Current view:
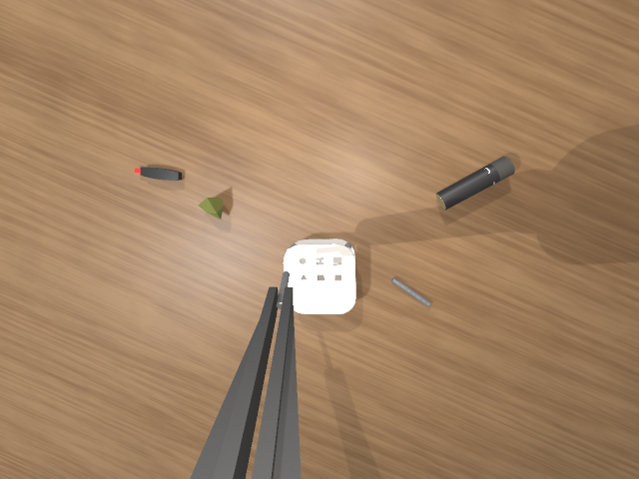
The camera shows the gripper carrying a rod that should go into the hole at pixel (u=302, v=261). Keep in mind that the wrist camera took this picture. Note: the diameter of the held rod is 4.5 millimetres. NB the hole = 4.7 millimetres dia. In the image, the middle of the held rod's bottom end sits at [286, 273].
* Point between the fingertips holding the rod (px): [282, 294]
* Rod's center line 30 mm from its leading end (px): [281, 299]
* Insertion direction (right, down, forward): [0.11, -0.23, 0.97]
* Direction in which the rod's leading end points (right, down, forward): [-0.03, -0.38, 0.92]
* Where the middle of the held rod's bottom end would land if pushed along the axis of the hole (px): [295, 261]
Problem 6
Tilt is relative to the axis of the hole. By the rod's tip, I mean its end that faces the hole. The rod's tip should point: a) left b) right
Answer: b
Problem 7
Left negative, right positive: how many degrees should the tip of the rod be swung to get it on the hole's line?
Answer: 8°
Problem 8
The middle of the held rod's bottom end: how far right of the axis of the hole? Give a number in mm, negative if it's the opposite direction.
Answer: -5.7
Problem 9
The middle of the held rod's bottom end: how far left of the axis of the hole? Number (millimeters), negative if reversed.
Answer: 5.7
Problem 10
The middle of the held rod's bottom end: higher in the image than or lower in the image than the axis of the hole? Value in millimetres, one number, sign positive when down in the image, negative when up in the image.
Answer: -0.1
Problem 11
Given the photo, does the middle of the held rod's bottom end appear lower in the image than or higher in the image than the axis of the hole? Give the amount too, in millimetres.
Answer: Higher, 0.1 mm
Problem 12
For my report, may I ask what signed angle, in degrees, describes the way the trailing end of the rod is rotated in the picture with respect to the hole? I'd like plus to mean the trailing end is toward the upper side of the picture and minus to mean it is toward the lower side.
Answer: -9°
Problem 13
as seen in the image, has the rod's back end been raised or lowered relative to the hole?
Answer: it's been lowered.
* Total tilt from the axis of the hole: 12°
